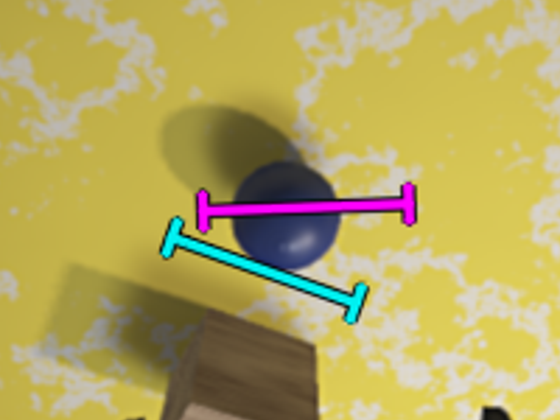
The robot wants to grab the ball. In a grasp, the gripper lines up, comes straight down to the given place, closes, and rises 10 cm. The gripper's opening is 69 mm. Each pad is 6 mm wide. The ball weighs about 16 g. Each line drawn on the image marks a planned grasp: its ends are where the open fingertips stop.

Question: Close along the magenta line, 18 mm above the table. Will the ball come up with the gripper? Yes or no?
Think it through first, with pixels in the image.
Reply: Open fingertips: [203, 211] and [408, 203]
Way in: clear.
The fingers overlap it by 19 mm from their tips.
Width at the pads: 36 mm
Once gripped, the pads press on it head-on.
Weight: about 16 g
Center of mass: [285, 216], 3 mm horizontally from the middle of where it's gripped
The pads can hold that.
Answer: Yes
